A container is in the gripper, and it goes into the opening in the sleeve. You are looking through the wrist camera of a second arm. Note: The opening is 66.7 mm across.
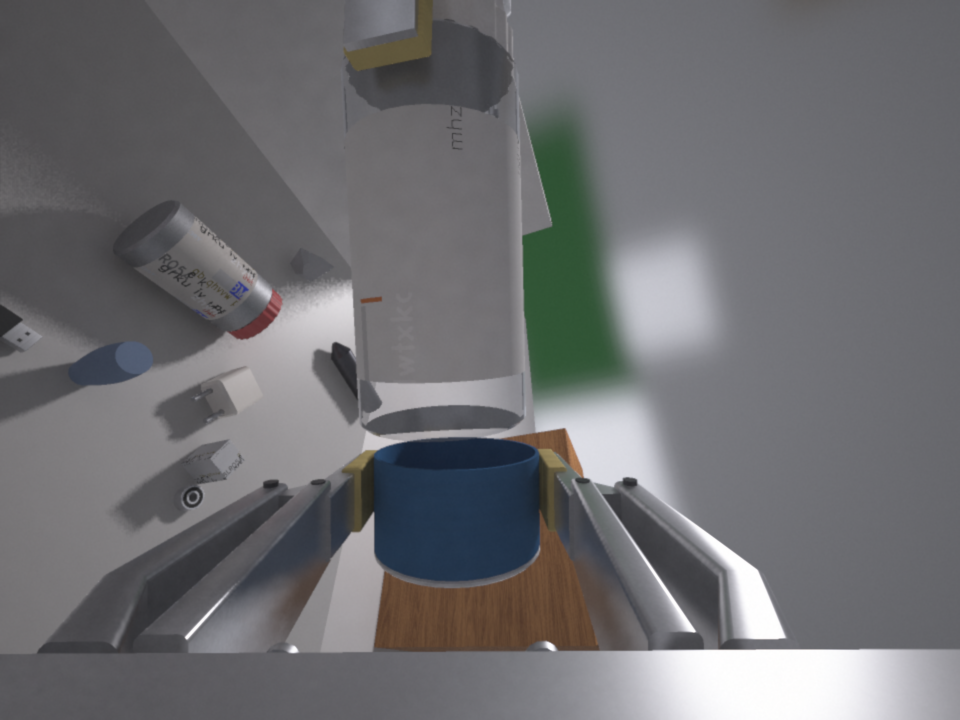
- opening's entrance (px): (457, 450)
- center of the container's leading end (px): (444, 419)
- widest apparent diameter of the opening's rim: 158 px
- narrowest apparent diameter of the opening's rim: 32 px
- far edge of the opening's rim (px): (456, 437)
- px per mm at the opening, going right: 2.3
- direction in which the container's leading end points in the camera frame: [0.03, 1.00, 0.07]
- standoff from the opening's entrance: 15.0 mm
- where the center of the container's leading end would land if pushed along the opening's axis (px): (444, 458)
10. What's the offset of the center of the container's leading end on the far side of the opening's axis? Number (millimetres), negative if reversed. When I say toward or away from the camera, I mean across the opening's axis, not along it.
-16.0
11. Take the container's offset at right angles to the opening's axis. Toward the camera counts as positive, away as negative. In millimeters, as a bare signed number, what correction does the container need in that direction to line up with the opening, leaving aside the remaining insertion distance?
-16.0
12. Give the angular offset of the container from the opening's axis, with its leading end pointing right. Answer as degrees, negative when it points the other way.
+2
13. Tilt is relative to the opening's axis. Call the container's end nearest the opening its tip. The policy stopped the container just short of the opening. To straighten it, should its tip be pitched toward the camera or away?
Its tip should be pitched toward the camera.
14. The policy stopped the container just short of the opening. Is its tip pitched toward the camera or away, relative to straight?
Its tip is pitched away from the camera.
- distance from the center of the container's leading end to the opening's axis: 16.8 mm
